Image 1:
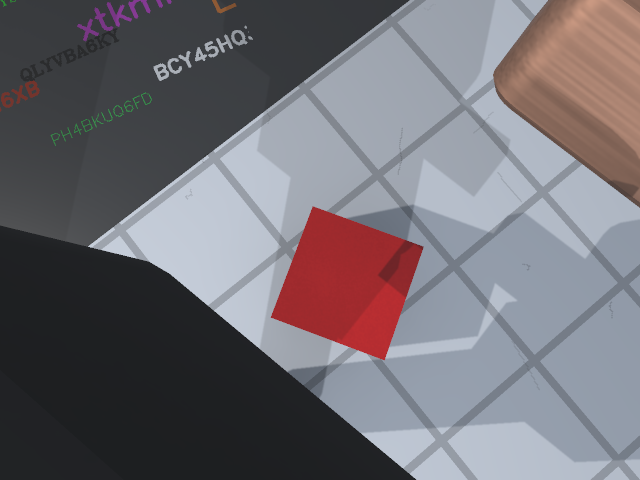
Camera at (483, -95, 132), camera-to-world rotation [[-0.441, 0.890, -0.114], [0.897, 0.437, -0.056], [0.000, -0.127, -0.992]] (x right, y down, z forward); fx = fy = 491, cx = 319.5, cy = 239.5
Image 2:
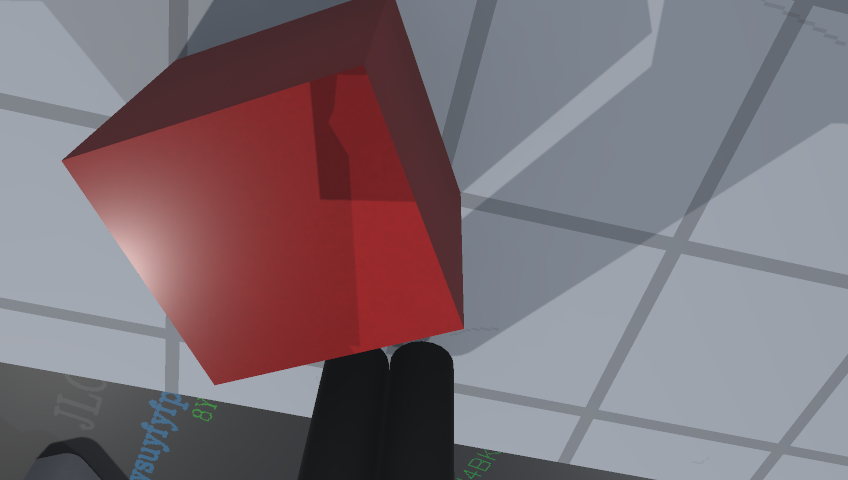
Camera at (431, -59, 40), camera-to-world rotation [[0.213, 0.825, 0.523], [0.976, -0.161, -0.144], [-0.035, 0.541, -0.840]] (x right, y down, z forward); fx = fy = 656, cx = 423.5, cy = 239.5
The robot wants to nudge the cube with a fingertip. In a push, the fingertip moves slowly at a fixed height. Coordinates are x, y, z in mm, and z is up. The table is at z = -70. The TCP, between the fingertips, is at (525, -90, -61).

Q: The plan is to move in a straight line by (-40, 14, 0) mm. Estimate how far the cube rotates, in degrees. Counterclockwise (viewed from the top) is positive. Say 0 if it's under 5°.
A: 19
